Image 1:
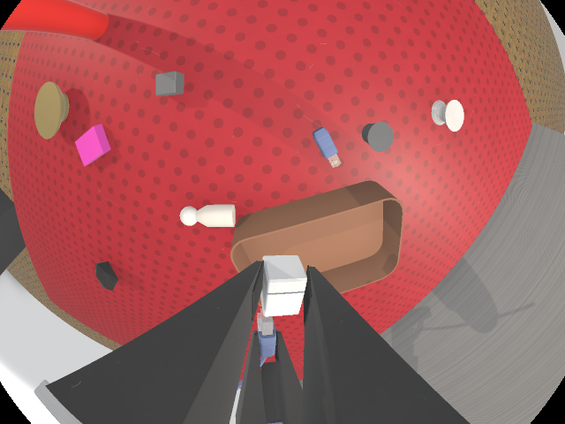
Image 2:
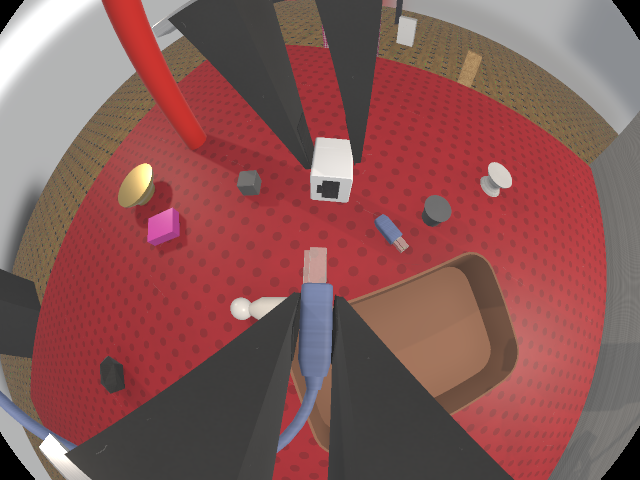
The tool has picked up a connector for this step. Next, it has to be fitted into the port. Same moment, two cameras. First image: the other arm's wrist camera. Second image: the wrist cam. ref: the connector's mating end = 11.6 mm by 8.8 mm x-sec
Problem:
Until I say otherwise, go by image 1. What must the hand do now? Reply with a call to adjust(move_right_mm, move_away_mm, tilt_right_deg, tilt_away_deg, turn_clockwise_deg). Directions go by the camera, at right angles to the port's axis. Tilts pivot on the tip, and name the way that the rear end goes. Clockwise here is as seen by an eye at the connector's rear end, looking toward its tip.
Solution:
adjust(5.4, -9.3, -3, -1, 0)
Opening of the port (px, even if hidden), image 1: [278, 302]
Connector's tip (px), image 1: [266, 315]
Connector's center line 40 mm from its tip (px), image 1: [266, 345]
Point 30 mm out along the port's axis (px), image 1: [273, 333]
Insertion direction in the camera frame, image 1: [0.12, -0.92, -0.38]
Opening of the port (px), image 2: [330, 190]
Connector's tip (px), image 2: [318, 252]
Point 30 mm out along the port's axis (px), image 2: [325, 256]
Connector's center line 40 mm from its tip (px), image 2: [314, 351]
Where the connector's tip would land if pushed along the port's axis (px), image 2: [322, 202]
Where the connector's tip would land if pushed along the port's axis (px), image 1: [269, 288]
